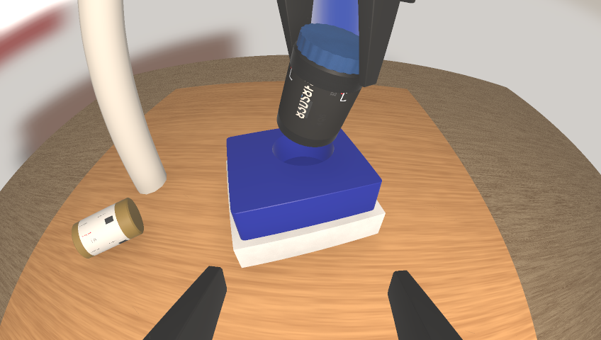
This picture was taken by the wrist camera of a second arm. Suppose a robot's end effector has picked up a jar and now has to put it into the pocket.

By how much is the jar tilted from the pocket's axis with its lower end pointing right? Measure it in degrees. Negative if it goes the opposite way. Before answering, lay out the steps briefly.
Lower end at (307,124)
50 mm back along its center line: (322,84)
If it were straight, that would be at (307,75)
The difference has a component of 14.2 px right
At about 1.16 px/mm, that's 14.2 / 1.16 = 12.2 mm
Its top leans asin(12.2 / 50) = 14° that way, so its lower end points left
Answer: -14
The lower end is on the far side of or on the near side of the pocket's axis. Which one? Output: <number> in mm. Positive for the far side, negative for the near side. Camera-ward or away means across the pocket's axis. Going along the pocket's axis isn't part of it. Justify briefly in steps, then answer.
Lower end at (307,124), pocket at (303,146)
Gap along the axis ≈ 37.8 mm
Pushed straight in, it lands at (307,155)
Its miss has a component of 8.4 px to the near side
Scale that way ≈ 0.52 px/mm
Offset = 8.4 / 0.52 = 16.2 mm
Answer: -16.2
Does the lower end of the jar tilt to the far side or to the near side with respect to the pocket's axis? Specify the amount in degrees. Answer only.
Far side, 16°
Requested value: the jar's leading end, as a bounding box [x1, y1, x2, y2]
[278, 105, 335, 146]
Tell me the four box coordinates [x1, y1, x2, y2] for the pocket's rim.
[272, 131, 334, 165]
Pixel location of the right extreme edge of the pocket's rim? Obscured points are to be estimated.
(333,146)
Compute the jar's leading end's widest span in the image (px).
58 px
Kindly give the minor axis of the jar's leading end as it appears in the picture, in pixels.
39 px
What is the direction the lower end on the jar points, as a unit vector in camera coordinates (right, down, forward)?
[-0.24, 0.50, 0.83]
